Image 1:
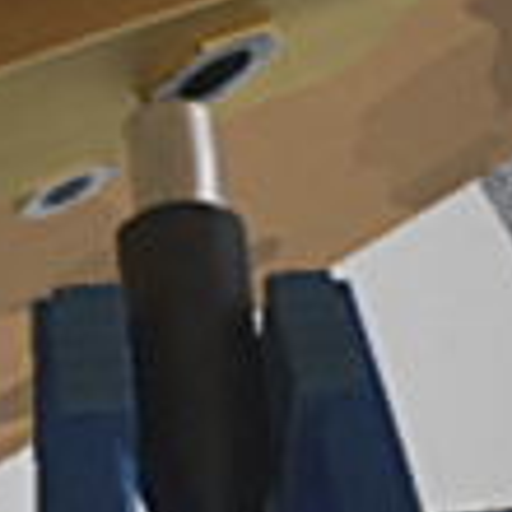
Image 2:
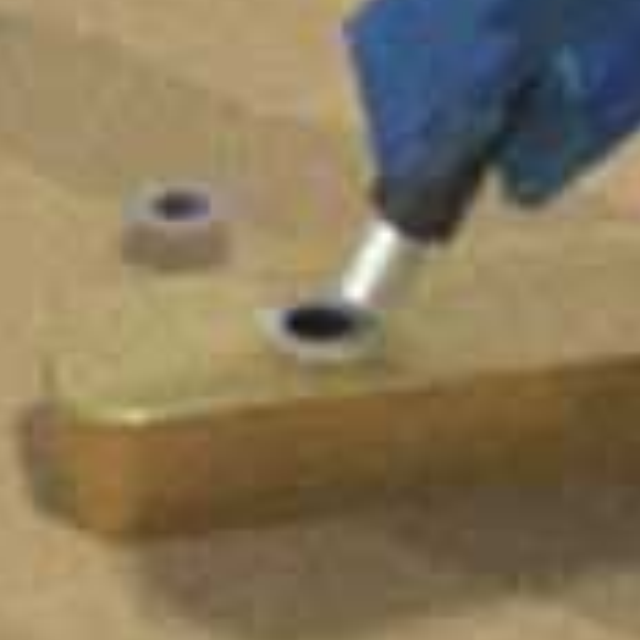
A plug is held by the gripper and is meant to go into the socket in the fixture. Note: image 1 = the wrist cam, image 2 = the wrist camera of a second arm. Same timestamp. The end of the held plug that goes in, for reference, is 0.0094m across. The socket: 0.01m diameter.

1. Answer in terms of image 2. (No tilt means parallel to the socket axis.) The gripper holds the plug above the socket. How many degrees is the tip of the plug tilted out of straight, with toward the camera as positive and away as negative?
+6°
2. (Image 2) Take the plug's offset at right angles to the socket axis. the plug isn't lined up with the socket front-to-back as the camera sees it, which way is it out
back, away from the camera
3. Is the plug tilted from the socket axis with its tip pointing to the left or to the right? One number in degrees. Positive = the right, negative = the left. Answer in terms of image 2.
-25
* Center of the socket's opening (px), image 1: (213,76)
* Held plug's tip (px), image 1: (166,111)
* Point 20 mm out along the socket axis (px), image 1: (308,232)
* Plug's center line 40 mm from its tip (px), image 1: (205,486)
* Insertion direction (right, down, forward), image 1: [-0.46, -0.87, 0.16]
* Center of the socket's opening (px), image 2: (317,323)
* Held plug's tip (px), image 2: (363,304)
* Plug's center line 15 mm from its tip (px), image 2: (413,209)
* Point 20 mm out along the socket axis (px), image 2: (319,188)
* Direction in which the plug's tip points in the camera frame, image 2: [-0.43, 0.71, 0.56]
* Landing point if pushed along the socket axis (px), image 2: (363,313)
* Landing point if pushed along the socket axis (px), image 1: (158,99)
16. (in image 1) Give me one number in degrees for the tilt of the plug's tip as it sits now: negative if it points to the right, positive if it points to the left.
-21°
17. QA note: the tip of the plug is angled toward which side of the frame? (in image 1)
Right
